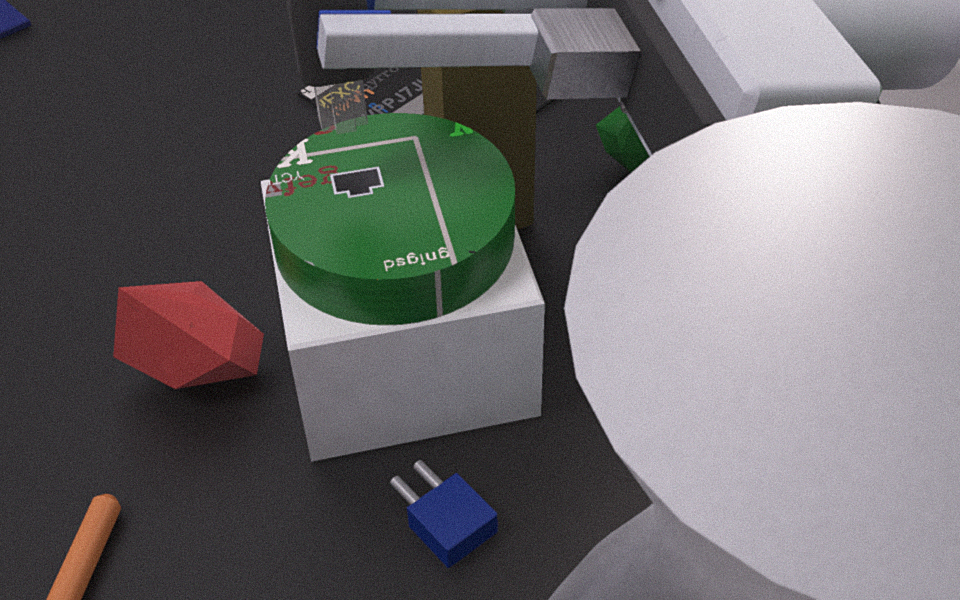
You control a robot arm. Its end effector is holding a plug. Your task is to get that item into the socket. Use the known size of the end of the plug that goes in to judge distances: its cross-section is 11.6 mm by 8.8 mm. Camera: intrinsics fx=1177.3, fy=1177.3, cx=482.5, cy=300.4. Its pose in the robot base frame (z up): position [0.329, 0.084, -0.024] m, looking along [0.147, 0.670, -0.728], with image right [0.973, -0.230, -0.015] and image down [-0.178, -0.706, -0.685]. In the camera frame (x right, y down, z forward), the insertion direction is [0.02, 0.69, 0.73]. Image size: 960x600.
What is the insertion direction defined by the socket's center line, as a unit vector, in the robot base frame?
[0.00, 0.00, -1.00]
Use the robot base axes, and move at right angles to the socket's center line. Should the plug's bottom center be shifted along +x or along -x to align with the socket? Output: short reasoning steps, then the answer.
Move right ≈ 1.6 mm, along [1.00, -0.08, 0.00]
Move to the far side ≈ 0.0 mm, along [0.08, 1.00, 0.00]
x: 1.6 × 1.0 + 0.0 × 0.08 = 1.6 mm
Answer: +x
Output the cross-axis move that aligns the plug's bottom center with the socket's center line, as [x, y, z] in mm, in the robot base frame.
[1.6, -0.1, 0.0]
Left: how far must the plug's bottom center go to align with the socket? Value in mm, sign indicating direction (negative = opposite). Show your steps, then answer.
Bottom at (343, 121), socket at (356, 180)
Gap along the axis ≈ 19.8 mm
Pushed straight in, it lands at (350, 181)
Its miss has a component of 6.1 px left
Scale that way ≈ 3.77 px/mm
Offset = 6.1 / 3.77 = 1.6 mm
Answer: -1.6
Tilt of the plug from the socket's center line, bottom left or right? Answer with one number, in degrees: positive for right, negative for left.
1
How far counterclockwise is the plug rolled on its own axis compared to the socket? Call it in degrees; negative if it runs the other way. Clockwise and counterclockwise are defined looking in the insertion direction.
2
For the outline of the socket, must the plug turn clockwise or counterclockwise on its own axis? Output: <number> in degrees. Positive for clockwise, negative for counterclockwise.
2
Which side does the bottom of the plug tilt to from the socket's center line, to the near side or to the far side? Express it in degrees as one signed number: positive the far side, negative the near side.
-5
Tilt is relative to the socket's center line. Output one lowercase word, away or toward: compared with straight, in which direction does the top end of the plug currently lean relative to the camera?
away
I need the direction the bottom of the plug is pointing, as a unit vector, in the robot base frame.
[0.00, -0.09, -1.00]
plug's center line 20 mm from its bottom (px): (333, 52)
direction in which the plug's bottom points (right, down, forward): [0.04, 0.75, 0.66]
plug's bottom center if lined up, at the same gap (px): (349, 121)
